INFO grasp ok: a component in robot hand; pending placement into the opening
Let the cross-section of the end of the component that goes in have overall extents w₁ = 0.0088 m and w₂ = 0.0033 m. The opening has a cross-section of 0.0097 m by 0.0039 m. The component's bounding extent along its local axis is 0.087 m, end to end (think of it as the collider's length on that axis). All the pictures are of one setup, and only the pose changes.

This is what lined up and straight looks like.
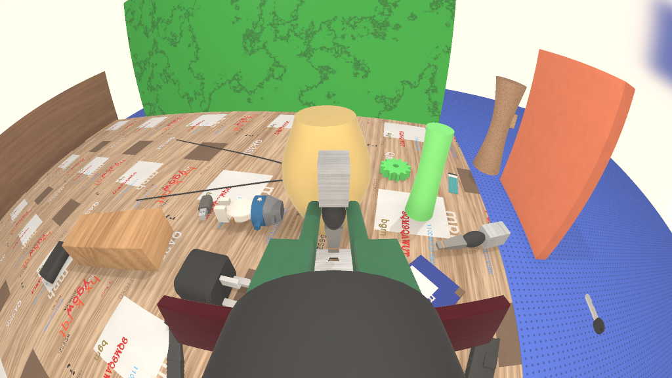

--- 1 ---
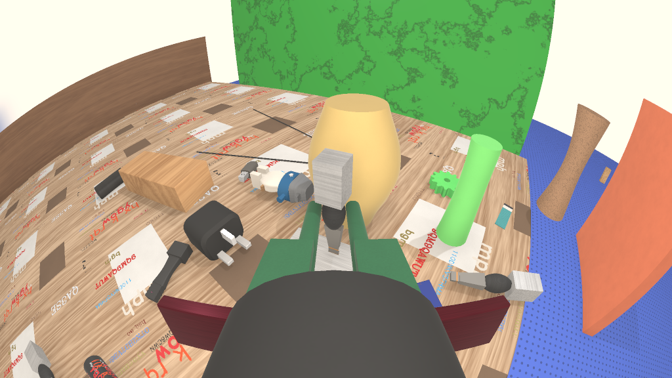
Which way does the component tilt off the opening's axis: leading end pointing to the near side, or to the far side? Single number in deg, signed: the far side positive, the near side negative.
-0.2
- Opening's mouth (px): [334, 251]
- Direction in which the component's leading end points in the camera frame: [0.01, 0.78, 0.62]

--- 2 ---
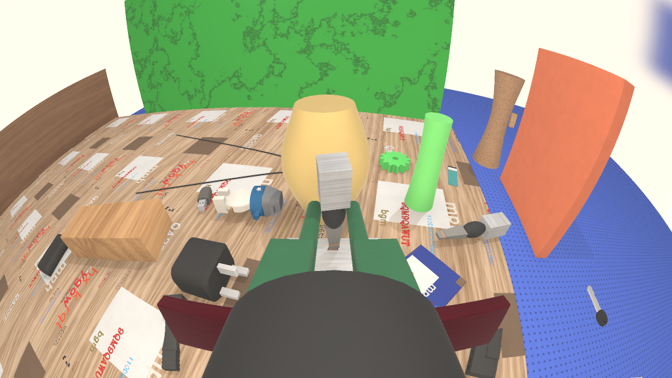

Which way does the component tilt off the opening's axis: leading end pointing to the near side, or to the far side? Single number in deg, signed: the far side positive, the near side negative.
5.5
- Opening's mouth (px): [332, 248]
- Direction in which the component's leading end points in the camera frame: [0.00, 0.71, 0.70]

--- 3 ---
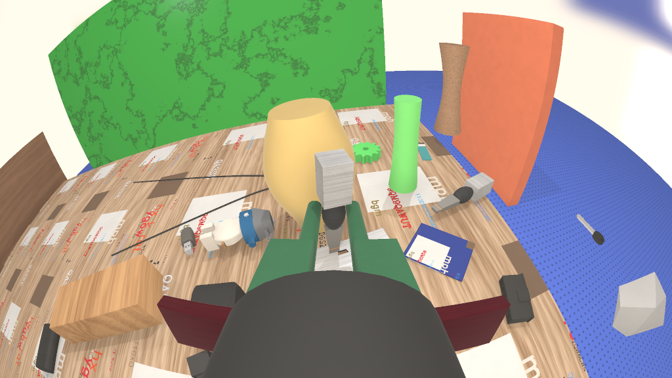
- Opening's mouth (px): [342, 251]
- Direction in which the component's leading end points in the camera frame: [0.00, 0.78, 0.63]

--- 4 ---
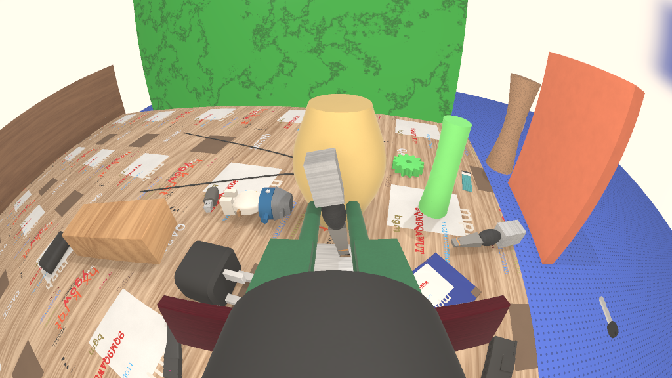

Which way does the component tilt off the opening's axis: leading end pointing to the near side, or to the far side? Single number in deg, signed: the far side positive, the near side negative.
-2.8
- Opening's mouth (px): [345, 255]
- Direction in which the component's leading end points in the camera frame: [0.19, 0.80, 0.56]

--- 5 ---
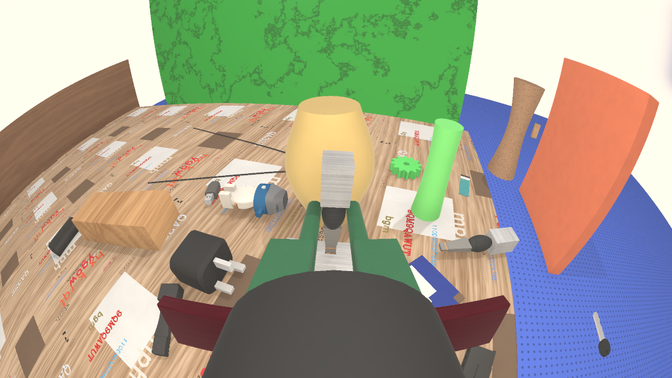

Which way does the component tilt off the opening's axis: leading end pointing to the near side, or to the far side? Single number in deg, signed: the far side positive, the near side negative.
0.7
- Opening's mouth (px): [330, 252]
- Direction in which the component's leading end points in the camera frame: [-0.06, 0.77, 0.64]

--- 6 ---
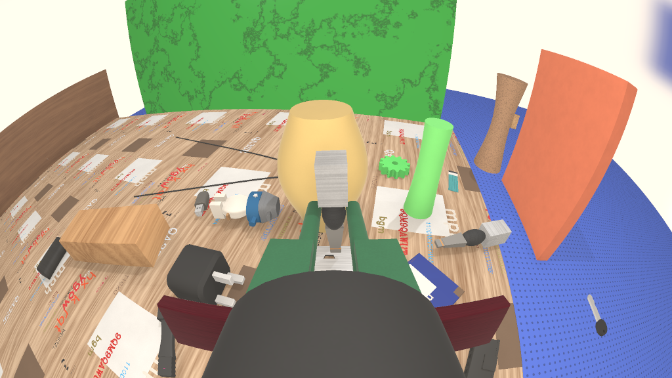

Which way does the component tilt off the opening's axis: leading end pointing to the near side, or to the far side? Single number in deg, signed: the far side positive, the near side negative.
0.0
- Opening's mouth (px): [329, 256]
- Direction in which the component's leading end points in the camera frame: [0.04, 0.78, 0.63]

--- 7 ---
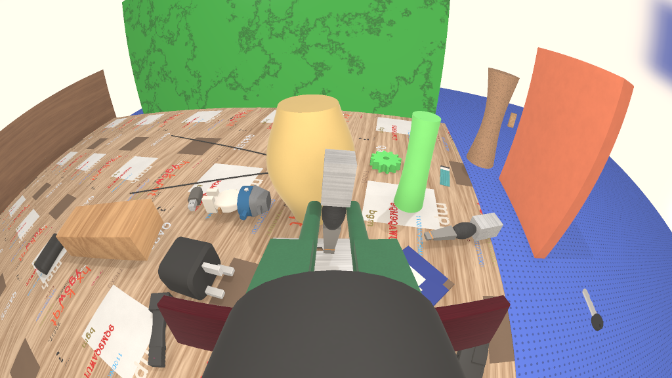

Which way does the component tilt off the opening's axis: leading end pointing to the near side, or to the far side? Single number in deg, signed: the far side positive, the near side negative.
-1.3
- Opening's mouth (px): [317, 248]
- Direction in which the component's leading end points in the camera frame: [-0.09, 0.79, 0.60]
